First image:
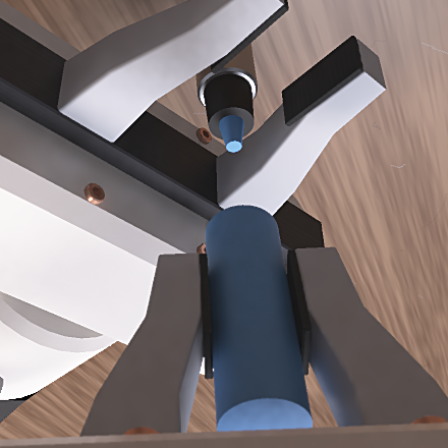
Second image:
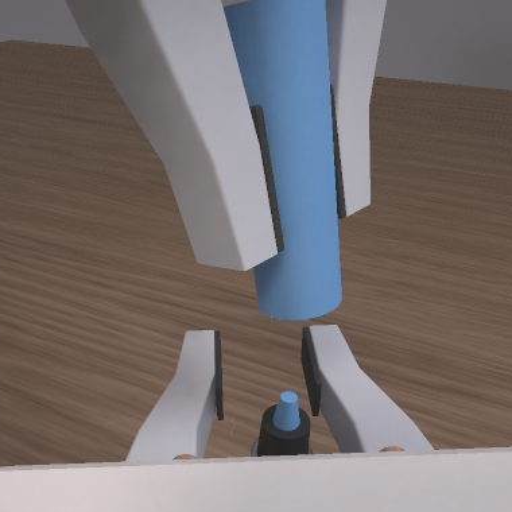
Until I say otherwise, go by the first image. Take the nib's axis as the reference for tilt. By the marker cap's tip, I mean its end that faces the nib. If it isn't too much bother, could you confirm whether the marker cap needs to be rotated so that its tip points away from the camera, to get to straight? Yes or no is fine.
No
